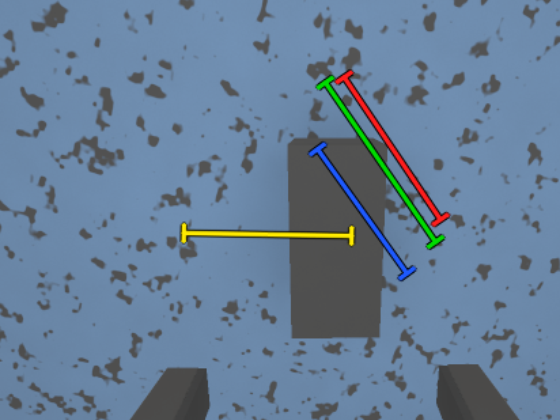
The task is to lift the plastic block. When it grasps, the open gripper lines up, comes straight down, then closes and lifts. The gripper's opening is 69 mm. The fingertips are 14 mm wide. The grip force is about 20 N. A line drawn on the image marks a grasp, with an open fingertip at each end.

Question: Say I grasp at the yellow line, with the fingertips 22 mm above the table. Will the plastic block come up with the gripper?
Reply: No
